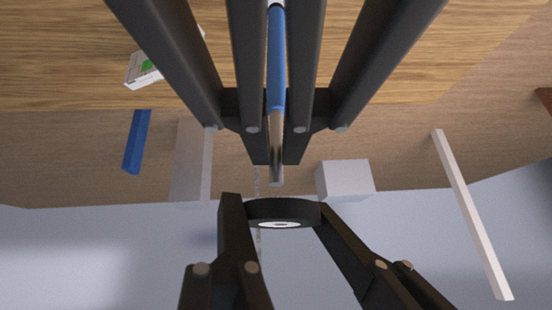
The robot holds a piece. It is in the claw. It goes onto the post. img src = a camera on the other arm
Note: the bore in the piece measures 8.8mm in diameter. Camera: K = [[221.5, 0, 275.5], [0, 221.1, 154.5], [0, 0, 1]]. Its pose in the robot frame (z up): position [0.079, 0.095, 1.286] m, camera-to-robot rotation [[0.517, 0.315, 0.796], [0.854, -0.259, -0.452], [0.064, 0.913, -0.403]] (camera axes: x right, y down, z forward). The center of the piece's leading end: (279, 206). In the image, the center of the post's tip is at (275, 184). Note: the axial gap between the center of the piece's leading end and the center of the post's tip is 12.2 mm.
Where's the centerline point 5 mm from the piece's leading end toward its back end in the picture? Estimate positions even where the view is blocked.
(279, 215)

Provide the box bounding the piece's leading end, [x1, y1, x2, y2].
[239, 196, 319, 212]

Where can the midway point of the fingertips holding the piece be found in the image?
(275, 207)

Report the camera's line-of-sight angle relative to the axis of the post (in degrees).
73°

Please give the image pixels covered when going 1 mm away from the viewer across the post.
0.5

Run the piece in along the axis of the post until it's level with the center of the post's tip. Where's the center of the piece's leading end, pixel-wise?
(279, 184)

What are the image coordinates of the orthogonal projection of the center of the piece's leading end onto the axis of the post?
(275, 205)

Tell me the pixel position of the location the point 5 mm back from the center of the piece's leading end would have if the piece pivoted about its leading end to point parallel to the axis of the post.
(279, 215)

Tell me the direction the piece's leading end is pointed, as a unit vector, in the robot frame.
[0.04, 0.05, -1.00]

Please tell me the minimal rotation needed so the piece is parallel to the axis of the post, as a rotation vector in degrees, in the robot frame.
[0, 0, 0]
